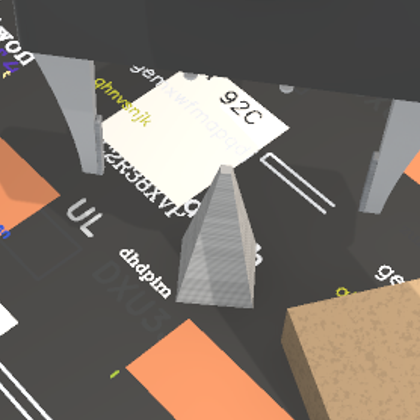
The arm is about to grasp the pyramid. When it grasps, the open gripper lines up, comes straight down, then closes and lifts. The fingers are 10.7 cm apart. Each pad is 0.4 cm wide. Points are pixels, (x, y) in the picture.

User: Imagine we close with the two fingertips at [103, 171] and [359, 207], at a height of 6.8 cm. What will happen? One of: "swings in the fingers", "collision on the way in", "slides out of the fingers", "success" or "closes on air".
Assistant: success
